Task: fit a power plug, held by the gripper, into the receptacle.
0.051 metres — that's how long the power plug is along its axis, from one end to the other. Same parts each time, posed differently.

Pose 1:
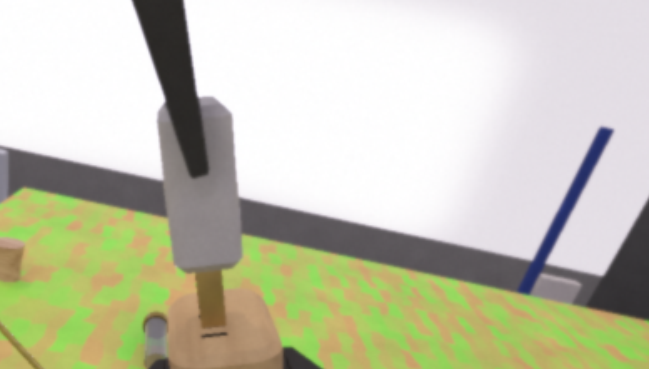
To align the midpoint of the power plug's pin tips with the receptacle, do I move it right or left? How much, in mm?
0.1 mm left

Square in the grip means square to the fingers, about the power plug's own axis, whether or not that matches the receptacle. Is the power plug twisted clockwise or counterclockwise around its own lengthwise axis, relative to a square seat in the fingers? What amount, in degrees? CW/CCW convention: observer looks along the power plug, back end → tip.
0.0°

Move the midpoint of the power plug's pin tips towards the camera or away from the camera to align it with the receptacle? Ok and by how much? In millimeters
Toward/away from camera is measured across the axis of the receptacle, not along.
0.1 mm towards

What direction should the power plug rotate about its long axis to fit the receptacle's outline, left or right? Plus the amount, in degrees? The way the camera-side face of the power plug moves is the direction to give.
0.0°
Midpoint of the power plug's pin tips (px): (212, 316)

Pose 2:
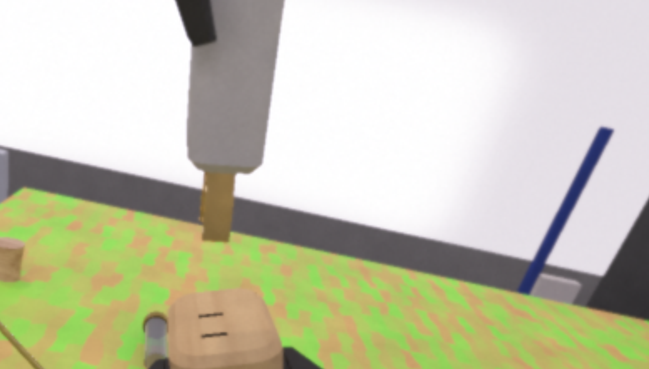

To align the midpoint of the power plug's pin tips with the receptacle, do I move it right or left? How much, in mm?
2.5 mm left

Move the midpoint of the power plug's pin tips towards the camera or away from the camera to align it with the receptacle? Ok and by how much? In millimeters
2.3 mm away

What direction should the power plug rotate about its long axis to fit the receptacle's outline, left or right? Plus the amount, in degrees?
1.3° right
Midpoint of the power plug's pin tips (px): (213, 231)

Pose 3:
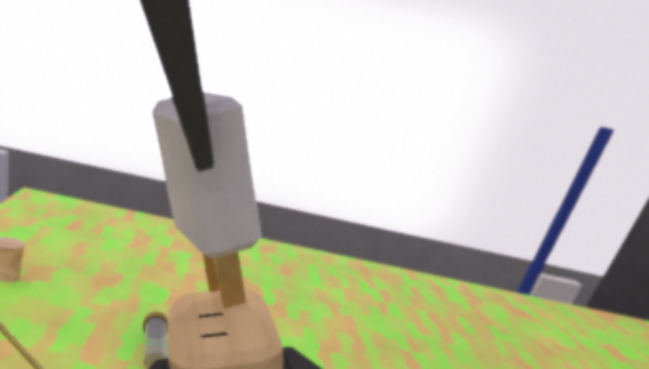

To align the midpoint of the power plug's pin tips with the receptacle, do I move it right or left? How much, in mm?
4.6 mm left

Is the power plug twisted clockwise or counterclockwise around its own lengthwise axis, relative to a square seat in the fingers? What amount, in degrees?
13.1° counterclockwise

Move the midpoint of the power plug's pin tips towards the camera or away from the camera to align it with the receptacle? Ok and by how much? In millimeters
12.5 mm towards

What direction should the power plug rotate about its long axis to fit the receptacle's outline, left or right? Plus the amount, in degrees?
13.1° left
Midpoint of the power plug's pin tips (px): (227, 297)

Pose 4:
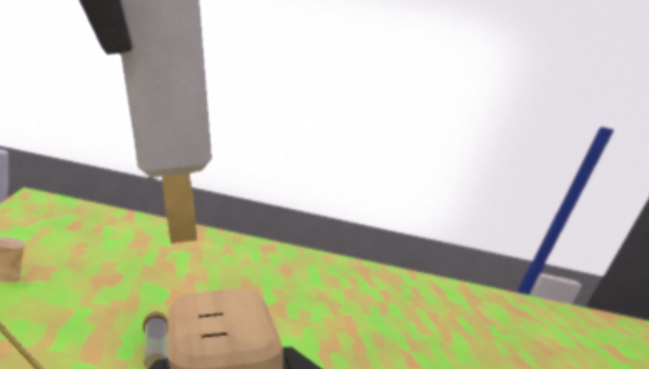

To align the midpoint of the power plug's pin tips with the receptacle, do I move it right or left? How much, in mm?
5.1 mm right

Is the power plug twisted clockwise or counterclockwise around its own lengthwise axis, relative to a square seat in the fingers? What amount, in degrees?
23.4° counterclockwise

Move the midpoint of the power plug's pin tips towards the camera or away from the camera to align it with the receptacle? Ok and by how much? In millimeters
0.3 mm away

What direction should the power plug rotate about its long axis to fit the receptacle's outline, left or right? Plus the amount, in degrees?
1.2° left
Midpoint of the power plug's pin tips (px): (182, 231)

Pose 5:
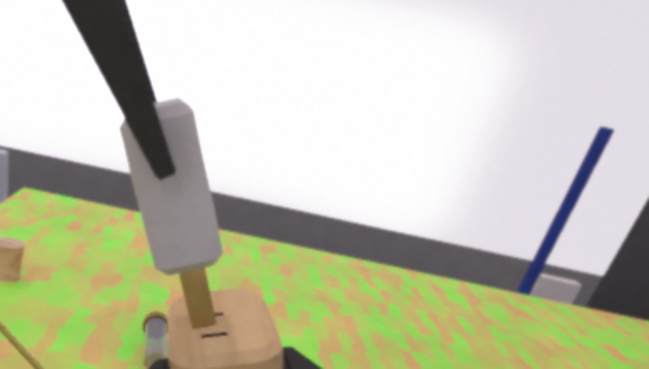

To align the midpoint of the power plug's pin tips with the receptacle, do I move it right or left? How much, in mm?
2.2 mm right

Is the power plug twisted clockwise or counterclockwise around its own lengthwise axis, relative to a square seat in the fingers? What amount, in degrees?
0.0°

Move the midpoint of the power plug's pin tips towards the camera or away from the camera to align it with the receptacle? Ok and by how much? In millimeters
0.1 mm away

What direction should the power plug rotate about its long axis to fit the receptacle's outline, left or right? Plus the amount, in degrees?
0.4° left
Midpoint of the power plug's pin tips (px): (203, 316)

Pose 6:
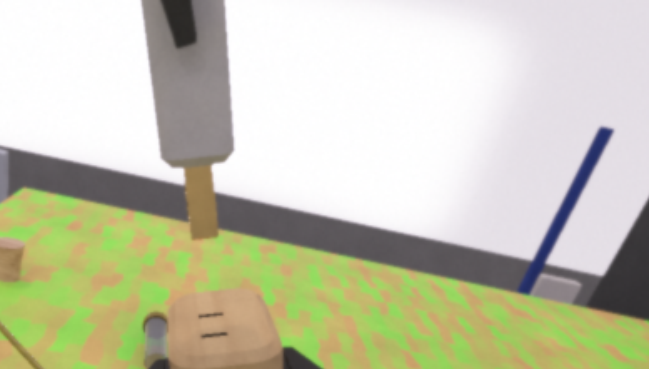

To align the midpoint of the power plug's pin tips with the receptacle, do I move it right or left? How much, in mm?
0.0 mm

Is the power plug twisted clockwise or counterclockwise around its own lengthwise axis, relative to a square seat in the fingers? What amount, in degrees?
0.0°

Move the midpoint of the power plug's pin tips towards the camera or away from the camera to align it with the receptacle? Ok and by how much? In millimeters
0.0 mm

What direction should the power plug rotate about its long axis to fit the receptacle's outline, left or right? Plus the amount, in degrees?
0.0°
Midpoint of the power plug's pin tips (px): (203, 231)

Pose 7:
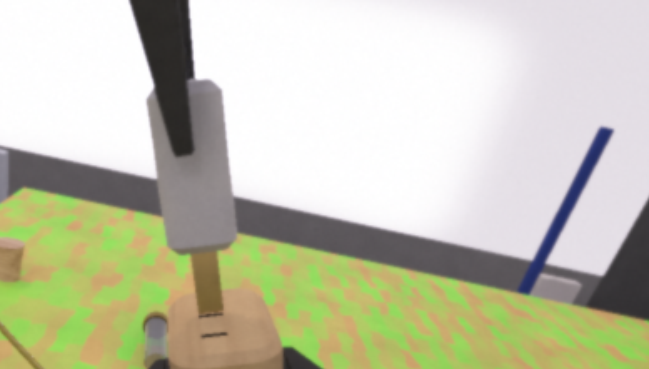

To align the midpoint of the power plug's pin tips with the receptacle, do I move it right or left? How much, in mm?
0.0 mm

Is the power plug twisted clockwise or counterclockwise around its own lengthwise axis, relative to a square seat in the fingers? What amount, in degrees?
3.2° counterclockwise

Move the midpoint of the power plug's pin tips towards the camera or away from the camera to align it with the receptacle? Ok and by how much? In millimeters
0.0 mm

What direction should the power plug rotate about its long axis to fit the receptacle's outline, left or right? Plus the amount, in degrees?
1.7° right
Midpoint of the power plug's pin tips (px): (210, 303)

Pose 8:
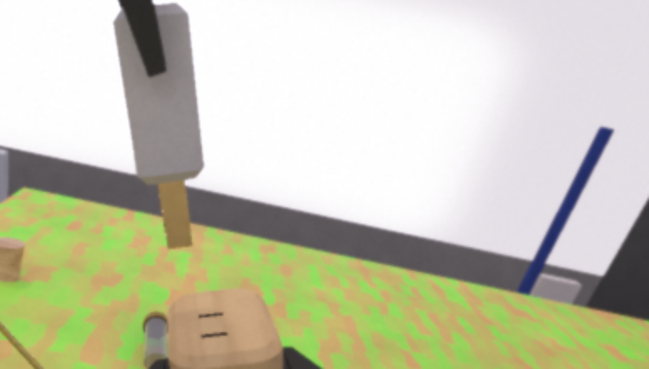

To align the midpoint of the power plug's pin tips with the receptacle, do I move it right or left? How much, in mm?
6.4 mm right

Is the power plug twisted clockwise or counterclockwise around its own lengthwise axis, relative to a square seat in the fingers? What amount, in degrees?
0.0°

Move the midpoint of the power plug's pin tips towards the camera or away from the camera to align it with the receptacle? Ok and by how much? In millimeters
10.4 mm towards

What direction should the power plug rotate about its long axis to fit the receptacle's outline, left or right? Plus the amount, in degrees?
2.7° left
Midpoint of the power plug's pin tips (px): (178, 240)
